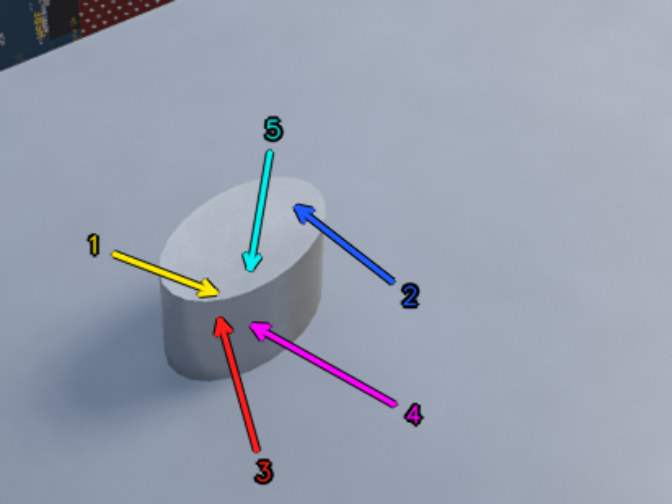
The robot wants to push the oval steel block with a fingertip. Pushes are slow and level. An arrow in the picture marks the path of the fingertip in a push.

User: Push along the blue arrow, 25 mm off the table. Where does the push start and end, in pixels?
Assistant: From (391, 281) to (297, 207)

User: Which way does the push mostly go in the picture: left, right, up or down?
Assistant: left

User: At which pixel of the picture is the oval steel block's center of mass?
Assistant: (244, 277)

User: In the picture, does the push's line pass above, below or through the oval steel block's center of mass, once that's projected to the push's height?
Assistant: Above it

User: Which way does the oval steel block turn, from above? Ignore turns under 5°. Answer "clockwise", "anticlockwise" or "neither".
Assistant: anticlockwise
